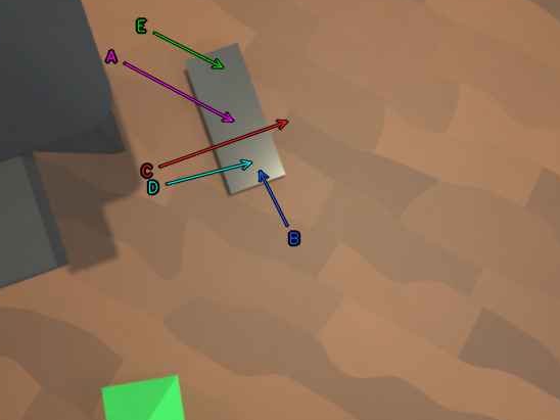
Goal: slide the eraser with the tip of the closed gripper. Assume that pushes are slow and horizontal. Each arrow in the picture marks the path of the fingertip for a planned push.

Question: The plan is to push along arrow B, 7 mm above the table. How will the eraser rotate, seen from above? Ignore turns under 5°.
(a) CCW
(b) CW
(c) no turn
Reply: c
